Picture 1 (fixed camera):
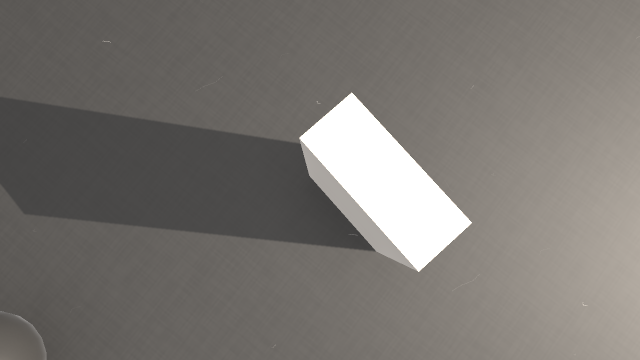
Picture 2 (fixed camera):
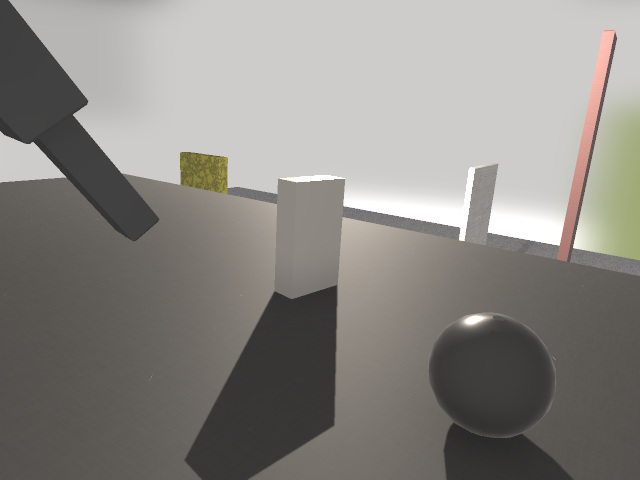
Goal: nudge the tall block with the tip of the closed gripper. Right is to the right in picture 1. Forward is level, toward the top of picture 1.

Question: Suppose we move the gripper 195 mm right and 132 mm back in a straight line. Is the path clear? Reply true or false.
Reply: false
